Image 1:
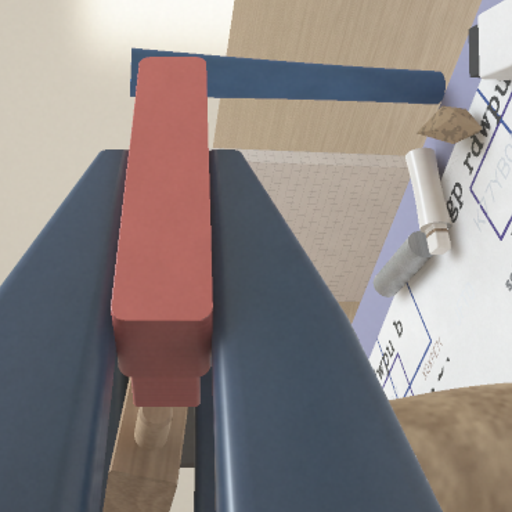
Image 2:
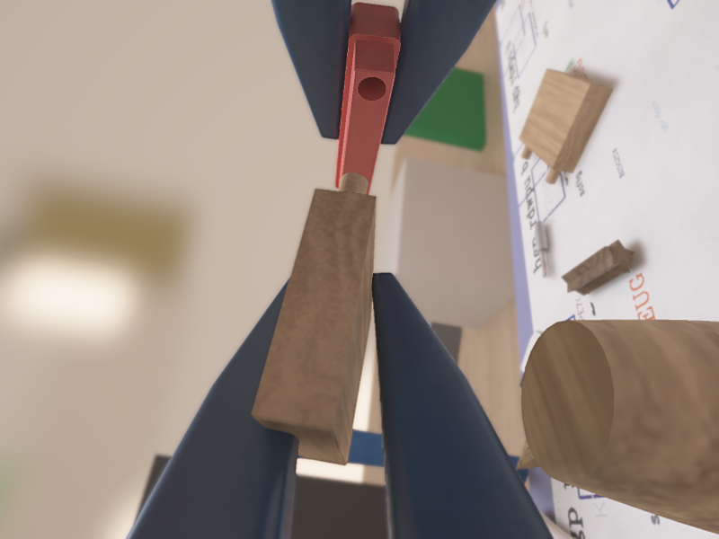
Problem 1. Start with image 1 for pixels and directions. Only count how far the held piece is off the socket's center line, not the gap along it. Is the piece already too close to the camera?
No

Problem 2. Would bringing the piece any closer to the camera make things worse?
No

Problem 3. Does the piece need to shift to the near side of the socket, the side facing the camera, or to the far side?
near

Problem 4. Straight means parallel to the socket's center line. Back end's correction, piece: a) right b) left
a

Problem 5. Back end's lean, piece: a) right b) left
b

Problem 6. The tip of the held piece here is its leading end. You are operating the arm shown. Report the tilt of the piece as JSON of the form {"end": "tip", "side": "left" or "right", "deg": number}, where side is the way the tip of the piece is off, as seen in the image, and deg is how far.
{"end": "tip", "side": "right", "deg": 9}
